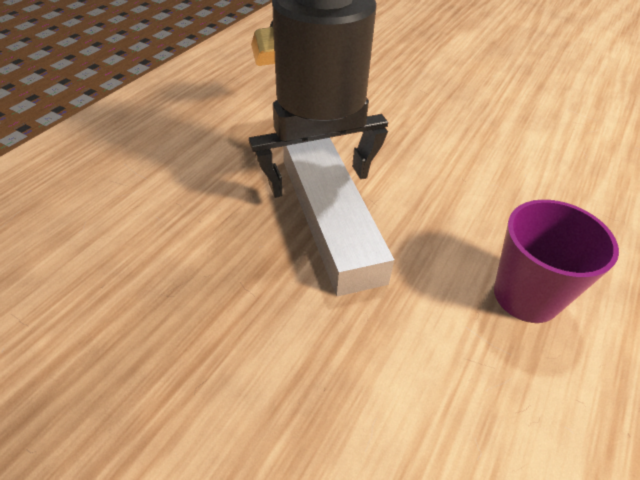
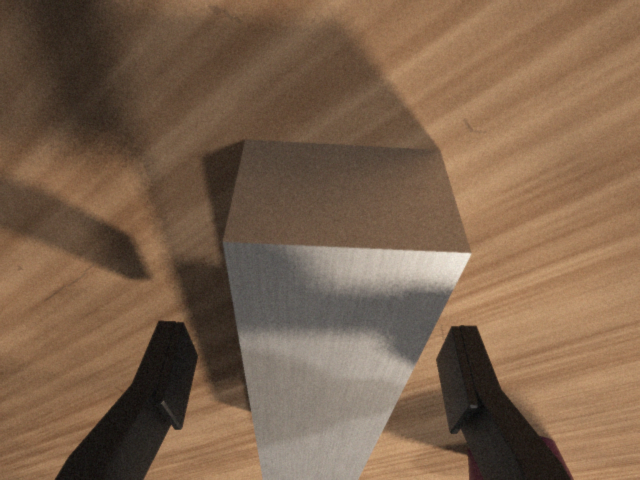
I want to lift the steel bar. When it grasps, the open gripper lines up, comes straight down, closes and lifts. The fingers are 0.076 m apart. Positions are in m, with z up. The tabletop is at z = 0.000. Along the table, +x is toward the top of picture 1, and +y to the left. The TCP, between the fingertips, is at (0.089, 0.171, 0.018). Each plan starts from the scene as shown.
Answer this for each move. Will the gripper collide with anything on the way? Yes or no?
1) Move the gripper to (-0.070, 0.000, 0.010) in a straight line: Yes
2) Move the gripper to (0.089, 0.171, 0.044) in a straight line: No
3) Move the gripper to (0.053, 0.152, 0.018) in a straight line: No
